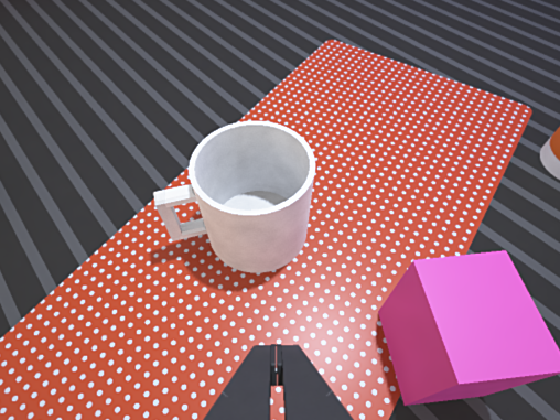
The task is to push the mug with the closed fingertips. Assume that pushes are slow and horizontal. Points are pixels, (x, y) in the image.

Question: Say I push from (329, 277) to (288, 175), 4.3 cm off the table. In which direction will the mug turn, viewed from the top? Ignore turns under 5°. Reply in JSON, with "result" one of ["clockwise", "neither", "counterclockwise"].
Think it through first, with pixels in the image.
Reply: In the image, it goes mostly up.
The center of mass is at (248, 207). Projected to the push's height, it's at (248, 200).
The push's line passes right of the center of mass.
Pushing up, right of the center of mass, turns it counterclockwise.
Answer: {"result": "counterclockwise"}
